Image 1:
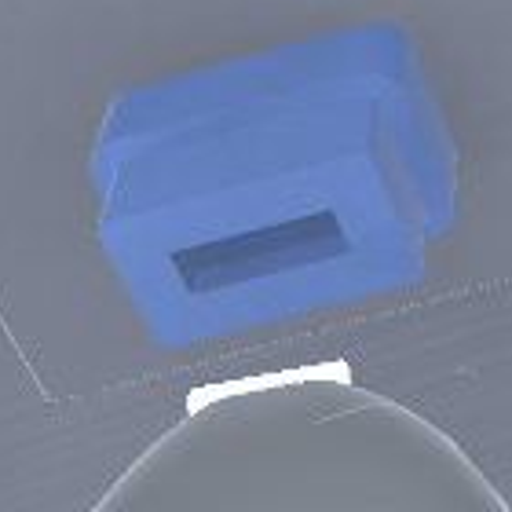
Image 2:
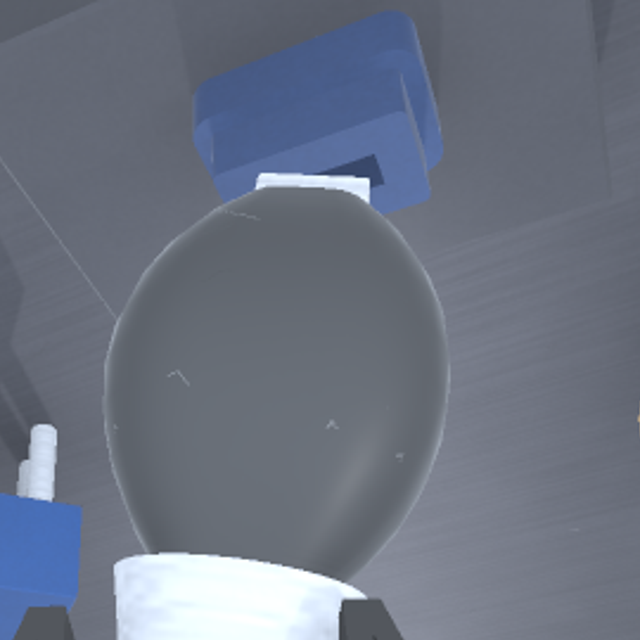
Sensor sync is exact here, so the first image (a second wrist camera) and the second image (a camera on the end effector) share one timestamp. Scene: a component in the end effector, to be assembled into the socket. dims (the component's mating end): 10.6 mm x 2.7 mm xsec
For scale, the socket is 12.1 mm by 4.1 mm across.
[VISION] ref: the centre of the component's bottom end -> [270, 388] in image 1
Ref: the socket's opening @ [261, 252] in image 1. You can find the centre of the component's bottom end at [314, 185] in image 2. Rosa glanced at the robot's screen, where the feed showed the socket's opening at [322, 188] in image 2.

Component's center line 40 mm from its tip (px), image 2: [244, 558]
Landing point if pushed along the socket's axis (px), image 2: [310, 140]
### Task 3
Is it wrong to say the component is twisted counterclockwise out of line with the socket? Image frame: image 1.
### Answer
Yes
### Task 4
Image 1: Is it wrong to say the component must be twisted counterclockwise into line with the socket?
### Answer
No
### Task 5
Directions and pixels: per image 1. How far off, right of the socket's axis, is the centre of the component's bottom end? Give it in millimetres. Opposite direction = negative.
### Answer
2.4
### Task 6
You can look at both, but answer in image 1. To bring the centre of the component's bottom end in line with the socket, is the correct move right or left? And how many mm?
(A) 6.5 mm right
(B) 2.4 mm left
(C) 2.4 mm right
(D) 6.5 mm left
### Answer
B
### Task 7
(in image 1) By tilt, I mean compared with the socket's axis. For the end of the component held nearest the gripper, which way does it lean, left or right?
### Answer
right
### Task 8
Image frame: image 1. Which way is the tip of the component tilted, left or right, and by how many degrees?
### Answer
Left, 11 degrees
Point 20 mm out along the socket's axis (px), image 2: [335, 338]
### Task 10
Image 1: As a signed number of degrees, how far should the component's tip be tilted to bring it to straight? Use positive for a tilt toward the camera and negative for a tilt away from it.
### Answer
+5°
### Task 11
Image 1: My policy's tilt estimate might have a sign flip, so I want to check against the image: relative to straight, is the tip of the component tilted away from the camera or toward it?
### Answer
The tip is tilted away from the camera.
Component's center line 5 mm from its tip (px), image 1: [274, 445]
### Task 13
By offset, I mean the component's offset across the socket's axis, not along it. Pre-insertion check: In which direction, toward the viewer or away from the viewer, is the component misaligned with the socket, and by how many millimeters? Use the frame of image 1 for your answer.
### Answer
Away from the viewer, 5.8 mm
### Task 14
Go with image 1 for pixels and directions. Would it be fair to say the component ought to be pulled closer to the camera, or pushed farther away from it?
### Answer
pulled
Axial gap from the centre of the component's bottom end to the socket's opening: 6.3 mm
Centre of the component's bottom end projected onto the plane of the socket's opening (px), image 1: [282, 318]
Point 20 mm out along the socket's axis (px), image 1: [210, 500]
